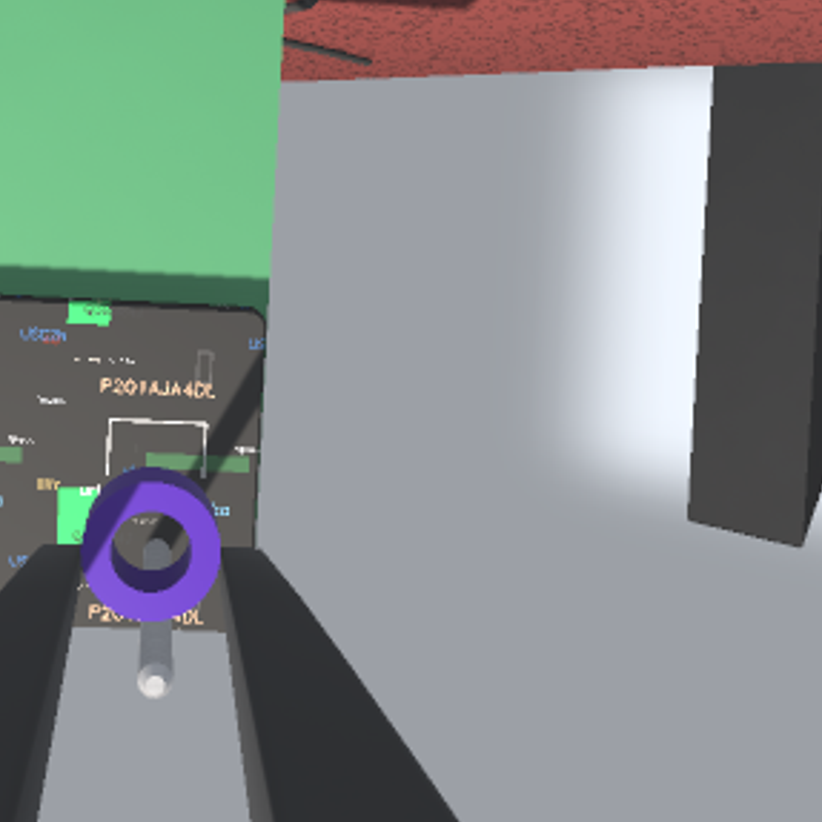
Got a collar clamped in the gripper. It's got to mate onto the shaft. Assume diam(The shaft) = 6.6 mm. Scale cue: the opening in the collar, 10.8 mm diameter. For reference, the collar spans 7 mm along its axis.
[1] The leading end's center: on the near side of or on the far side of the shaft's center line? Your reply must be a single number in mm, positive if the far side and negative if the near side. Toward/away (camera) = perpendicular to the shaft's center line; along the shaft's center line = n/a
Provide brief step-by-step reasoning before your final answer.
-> Leading end at (151, 532), shaft at (155, 685)
Gap along the axis ≈ 39.8 mm
Pushed straight on, it lands at (153, 448)
Its miss has a component of 236.7 px to the near side
Scale that way ≈ 5.39 px/mm
Offset = 236.7 / 5.39 = 43.9 mm
Answer: -43.9
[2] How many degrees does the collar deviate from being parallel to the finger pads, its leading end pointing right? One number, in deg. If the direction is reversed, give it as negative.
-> 0
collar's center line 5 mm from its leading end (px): (151, 546)
